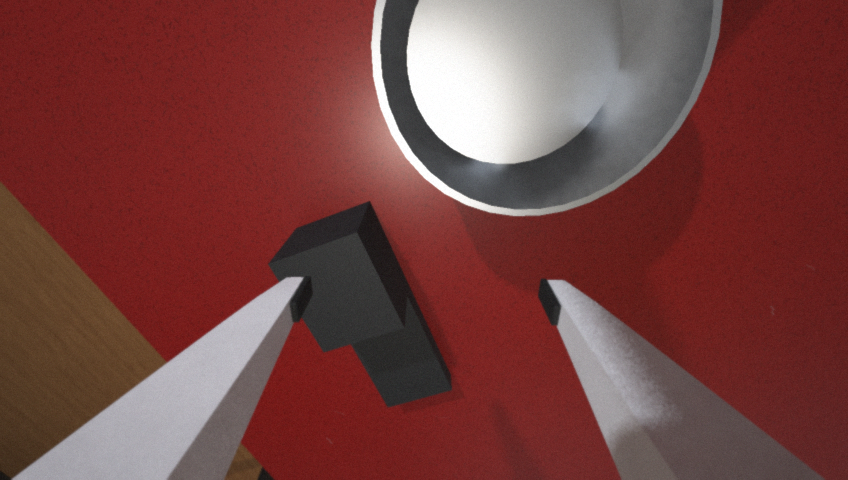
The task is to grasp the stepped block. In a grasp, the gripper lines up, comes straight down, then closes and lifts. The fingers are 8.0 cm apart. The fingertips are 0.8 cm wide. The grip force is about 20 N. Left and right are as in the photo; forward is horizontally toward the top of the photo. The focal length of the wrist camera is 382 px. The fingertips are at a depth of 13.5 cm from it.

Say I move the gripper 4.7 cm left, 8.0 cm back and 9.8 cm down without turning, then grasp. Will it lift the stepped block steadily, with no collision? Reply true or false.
true

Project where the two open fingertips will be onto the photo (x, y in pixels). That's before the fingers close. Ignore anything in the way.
(297, 307) and (415, 309)

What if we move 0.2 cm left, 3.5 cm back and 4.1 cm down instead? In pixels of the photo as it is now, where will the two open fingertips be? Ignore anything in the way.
(341, 301) and (504, 303)

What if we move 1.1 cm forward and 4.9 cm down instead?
(338, 207) and (513, 209)

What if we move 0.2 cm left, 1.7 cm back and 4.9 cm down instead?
(339, 260) and (503, 262)

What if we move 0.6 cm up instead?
(307, 294) and (543, 296)
